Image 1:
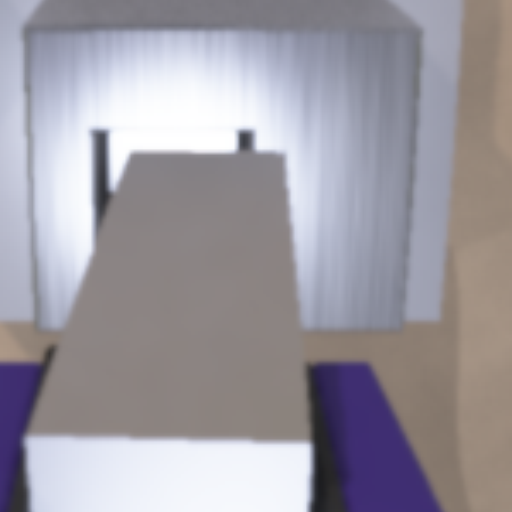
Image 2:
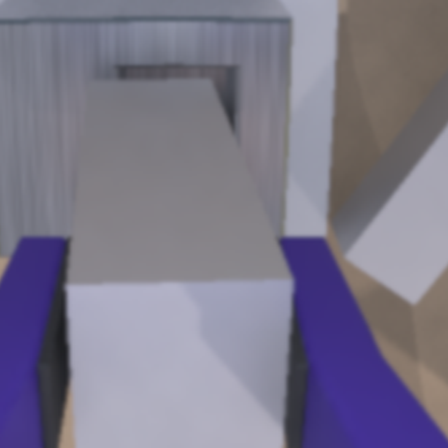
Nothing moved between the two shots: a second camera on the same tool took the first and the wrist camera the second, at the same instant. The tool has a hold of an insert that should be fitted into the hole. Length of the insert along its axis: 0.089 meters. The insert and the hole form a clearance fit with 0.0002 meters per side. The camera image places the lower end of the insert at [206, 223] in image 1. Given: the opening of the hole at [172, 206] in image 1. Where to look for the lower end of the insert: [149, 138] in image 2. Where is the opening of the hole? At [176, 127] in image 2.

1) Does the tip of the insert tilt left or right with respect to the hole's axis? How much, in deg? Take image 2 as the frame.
3° left

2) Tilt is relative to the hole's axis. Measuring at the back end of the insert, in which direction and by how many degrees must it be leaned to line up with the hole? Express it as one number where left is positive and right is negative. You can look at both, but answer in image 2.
+3°

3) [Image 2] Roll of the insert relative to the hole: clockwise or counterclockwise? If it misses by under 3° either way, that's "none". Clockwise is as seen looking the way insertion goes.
none
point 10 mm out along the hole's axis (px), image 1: [172, 226]
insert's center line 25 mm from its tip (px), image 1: [199, 283]
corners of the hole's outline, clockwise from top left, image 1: [96, 133], [249, 133], [246, 276], [99, 276]
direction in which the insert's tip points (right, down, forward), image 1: [0.06, -0.42, 0.91]
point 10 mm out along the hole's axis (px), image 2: [176, 141]
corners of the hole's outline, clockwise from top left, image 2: [116, 69], [236, 69], [234, 183], [118, 183]
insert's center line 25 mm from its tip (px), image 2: [155, 181]
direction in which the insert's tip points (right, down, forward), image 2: [-0.06, -0.38, 0.93]
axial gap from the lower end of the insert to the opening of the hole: 0.0084 m
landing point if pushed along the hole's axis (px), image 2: [150, 126]
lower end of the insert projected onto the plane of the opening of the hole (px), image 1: [205, 206]

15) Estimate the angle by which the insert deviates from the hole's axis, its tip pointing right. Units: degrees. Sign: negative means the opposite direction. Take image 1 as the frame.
3
